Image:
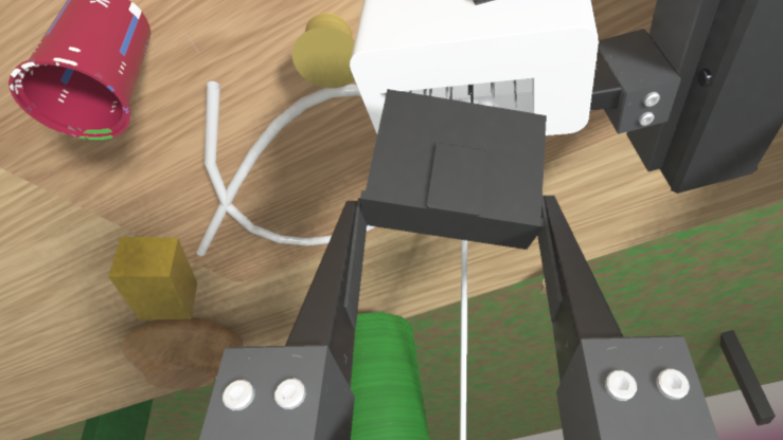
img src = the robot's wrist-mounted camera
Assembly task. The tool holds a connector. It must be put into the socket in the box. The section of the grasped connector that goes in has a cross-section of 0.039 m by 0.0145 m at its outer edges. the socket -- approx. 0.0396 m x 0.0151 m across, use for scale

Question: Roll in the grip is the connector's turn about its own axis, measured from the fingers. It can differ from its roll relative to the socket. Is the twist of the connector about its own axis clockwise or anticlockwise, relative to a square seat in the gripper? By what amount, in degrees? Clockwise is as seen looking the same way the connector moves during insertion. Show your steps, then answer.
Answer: Across its leading end, its midline runs from (387, 106) to (538, 131)
Square in the fingers, that would run from (388, 112) to (540, 126)
So it's rolled about 7° clockwise
=> Clockwise, 7°
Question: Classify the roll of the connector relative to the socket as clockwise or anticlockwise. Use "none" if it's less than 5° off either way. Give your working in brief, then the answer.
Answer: Across its leading end, its midline runs from (387, 106) to (538, 131)
Matched to the socket, that would run from (390, 119) to (541, 118)
So it's rolled about 16° clockwise
=> Clockwise
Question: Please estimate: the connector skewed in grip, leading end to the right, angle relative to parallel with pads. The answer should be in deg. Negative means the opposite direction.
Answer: 8
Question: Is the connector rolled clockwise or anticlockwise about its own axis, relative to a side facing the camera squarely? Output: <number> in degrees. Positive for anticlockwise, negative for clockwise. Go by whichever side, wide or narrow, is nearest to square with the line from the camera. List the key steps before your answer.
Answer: Across its leading end, its midline runs from (387, 106) to (538, 131)
Square to the camera, that would run from (387, 108) to (539, 129)
So it's rolled about 3° clockwise
=> -3
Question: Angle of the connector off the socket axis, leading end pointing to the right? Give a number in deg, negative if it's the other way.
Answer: 5
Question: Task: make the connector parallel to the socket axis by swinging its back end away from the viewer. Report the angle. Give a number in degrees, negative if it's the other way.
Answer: -9
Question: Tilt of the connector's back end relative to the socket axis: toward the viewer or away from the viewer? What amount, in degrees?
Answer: Away, 9°
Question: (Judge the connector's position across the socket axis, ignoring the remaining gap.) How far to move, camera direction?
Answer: 2.6 mm away from the camera.
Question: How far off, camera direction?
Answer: 2.6 mm too close to the camera.
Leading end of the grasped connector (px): (463, 119)
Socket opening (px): (459, 107)
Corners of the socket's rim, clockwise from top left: (379, 93), (534, 77), (534, 121), (394, 134)
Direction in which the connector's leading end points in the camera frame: [0.12, -0.92, 0.37]
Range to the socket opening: 13.1 cm
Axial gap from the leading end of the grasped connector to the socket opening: 6.7 mm
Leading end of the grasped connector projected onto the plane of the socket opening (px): (464, 100)
